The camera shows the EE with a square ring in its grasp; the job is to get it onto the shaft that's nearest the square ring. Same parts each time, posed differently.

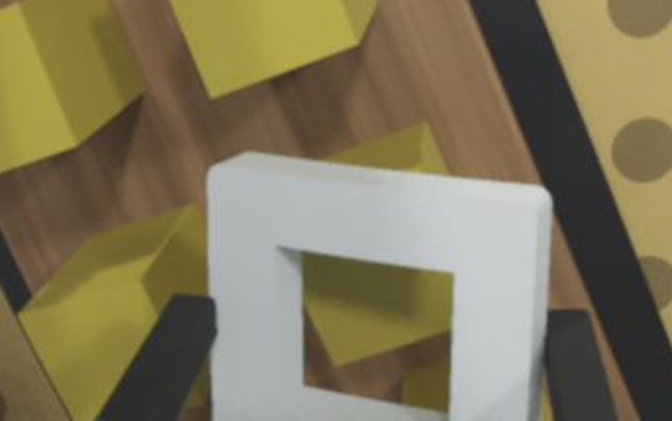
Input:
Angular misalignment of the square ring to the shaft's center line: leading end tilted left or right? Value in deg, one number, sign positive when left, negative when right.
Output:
-17.6
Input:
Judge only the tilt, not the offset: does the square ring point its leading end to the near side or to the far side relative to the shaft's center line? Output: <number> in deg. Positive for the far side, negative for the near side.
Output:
1.0
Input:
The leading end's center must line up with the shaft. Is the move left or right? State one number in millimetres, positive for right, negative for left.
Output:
-2
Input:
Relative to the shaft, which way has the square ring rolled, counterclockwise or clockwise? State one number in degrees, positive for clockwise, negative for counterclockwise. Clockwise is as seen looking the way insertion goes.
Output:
22.7
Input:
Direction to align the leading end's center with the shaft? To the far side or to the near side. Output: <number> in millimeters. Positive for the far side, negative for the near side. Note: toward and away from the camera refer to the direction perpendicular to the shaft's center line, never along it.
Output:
2
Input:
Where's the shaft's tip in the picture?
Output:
(375, 280)
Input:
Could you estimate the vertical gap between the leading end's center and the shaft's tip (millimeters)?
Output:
20 mm

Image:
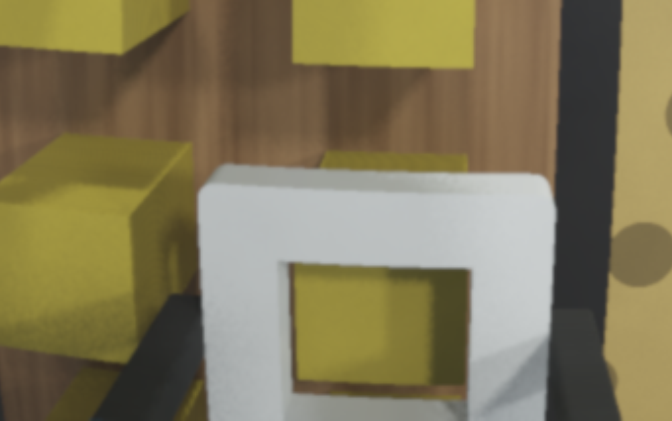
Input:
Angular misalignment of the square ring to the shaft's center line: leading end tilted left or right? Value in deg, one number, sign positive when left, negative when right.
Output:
0.0
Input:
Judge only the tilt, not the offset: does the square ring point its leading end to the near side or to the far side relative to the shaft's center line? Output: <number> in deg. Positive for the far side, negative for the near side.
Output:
0.0
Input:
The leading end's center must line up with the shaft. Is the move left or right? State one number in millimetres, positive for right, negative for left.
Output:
0
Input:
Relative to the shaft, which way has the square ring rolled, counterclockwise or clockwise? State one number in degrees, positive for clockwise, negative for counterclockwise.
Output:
0.0
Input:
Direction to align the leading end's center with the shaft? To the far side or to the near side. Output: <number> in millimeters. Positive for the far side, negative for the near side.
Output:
0
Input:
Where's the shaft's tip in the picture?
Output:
(380, 310)
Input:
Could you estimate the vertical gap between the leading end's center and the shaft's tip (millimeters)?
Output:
4 mm

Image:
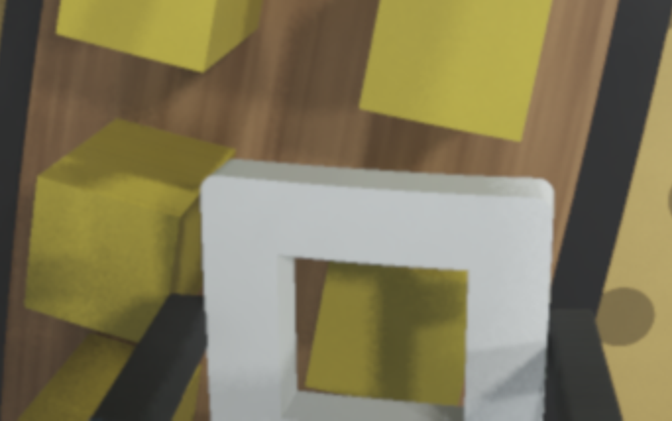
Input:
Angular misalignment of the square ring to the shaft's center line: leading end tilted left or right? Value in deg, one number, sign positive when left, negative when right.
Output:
-4.8
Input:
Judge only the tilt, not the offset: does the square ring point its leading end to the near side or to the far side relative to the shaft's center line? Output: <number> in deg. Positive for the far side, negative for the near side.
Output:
0.2
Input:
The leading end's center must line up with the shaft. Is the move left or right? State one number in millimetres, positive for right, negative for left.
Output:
2
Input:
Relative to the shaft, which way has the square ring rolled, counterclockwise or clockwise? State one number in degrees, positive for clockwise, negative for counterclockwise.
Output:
-10.4
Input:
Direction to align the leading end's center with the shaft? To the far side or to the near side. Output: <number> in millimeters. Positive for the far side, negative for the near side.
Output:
11
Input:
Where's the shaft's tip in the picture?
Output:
(393, 339)
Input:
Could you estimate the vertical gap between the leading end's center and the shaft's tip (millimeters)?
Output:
18 mm
